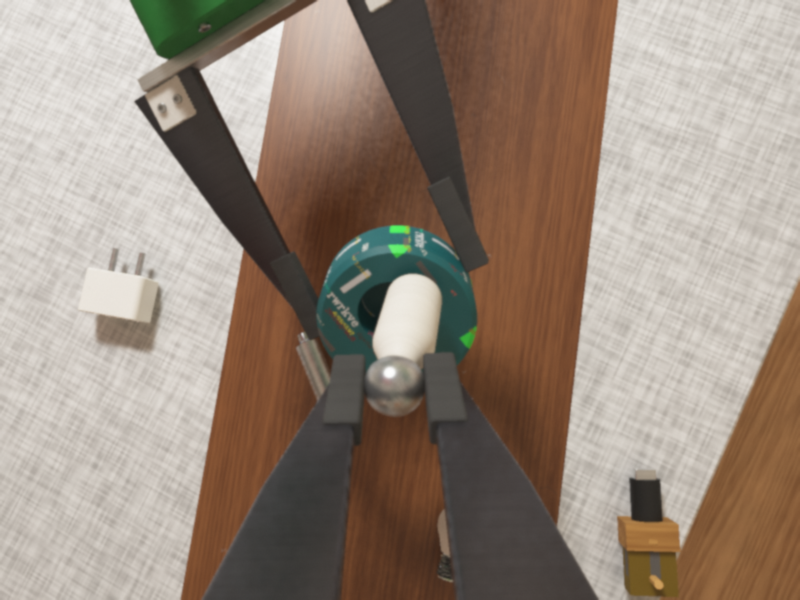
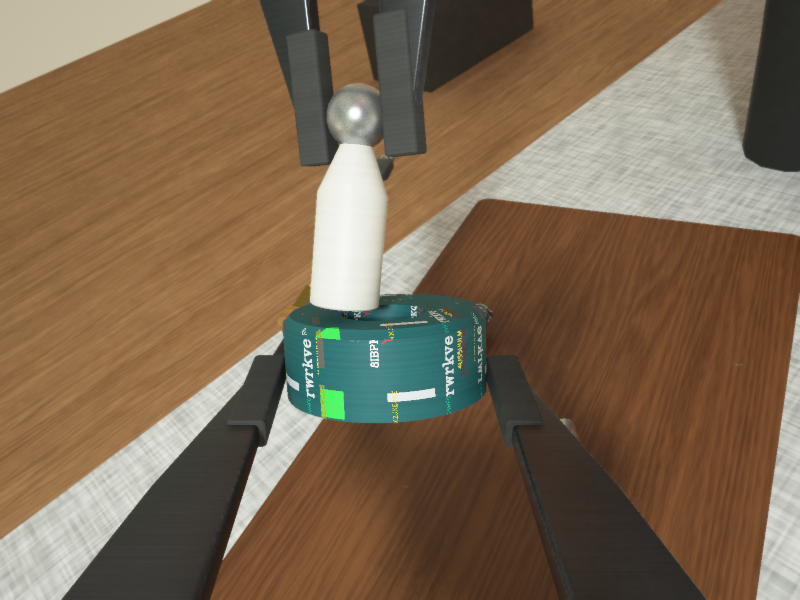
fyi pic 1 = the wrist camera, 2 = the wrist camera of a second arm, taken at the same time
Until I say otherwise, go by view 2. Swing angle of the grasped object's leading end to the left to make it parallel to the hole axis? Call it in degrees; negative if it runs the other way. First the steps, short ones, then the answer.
Leading end at [344, 305]
50 mm back along its center line: [356, 139]
If it were straight, that would be at [335, 139]
The difference has a component of 21.4 px to the right
At about 3.37 px/mm, that's 21.4 / 3.37 = 6.4 mm
Its rear end leans asin(6.4 / 50) = 7° that way, so its leading end points to the left
=> -7
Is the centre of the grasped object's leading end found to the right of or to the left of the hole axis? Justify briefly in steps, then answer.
Leading end at [344, 305], hole at [383, 312]
Gap along the axis ≈ 3.3 mm
Pushed straight in, it lands at [344, 315]
Its miss has a component of 38.5 px to the left
Scale that way ≈ 3.19 px/mm
Offset = 38.5 / 3.19 = 12.1 mm
=> left
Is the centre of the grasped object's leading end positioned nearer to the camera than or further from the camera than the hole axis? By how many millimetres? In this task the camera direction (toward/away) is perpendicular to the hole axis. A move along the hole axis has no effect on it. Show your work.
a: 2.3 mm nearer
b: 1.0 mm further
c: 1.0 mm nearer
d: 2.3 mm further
View 2: leading end at [344, 305], hole at [383, 312]
View 1: leading end at [414, 298], hole at [390, 312]
Let g be the gap along the axis, d the offset away from view 2's camera, and s the offset to the right in view 2
s ≈ -12.1 mm
In view 2 it looks 2.7 mm out along the axis: 0.98 g + 0.19 d + 0.01 s = 2.7
In view 1 it looks -6.4 mm out along the axis: 0.44 g + 0.74 d + 0.51 s = -6.4
Solving: g = 3.3 mm, d = -2.3 mm
=> a
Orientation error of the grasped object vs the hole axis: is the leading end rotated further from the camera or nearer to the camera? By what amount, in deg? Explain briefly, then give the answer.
If it were straight, the grasped object would be seen about 80° from end-on
It's seen about 81° from end-on
Its rear end leans 81 - 80 = 1° further from the camera, so its leading end points nearer to the camera
=> 1° nearer
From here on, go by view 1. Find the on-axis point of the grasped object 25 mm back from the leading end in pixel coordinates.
[406, 332]
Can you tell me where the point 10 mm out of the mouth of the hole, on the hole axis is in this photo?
[389, 324]
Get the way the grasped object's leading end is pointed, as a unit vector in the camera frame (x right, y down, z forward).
[0.14, -0.49, 0.86]
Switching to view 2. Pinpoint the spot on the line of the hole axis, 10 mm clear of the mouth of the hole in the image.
[381, 280]
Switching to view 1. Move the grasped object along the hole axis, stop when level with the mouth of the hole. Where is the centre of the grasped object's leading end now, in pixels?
[414, 294]
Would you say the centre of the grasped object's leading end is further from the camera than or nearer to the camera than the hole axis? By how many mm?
8.3 mm nearer
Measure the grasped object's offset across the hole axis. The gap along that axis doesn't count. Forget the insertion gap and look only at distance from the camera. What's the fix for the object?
Move it away from the camera.
